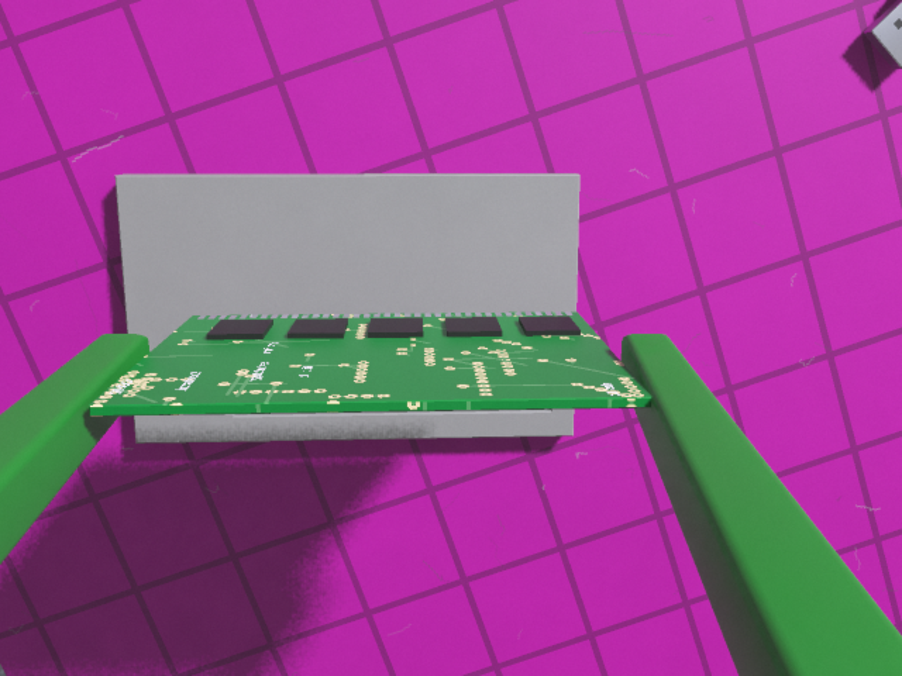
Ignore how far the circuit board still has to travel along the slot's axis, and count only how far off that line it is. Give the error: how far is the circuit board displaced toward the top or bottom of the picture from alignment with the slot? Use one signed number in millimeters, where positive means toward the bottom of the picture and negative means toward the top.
-30 mm
